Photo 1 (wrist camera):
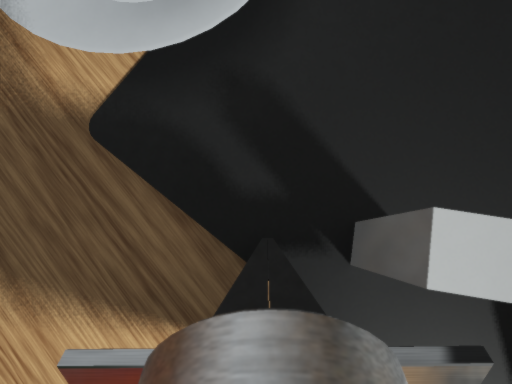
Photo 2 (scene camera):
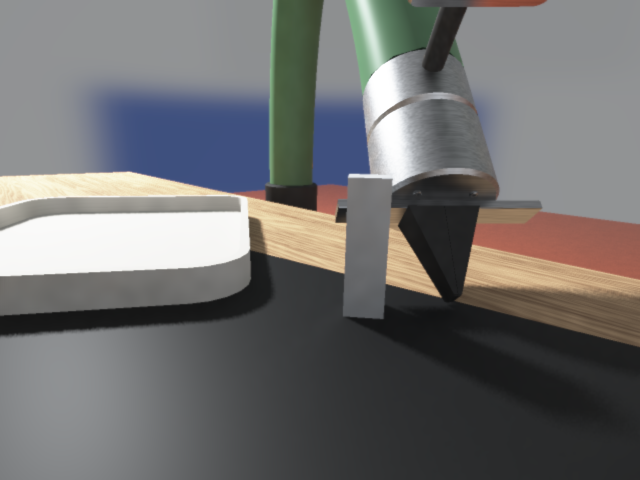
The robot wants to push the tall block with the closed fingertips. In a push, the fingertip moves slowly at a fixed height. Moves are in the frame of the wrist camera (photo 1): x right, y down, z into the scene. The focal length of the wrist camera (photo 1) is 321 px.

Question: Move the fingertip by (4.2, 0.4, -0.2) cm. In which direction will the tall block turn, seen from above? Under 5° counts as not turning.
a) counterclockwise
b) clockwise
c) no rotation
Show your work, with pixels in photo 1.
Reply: The push goes from (267, 248) to (361, 259).
In photo 1, it goes mostly right.
The center of mass is at (409, 249). Projected to the push's height, it's at (379, 247).
The push's line passes below the center of mass.
Pushing right, below the center of mass, turns it counterclockwise.
Answer: a
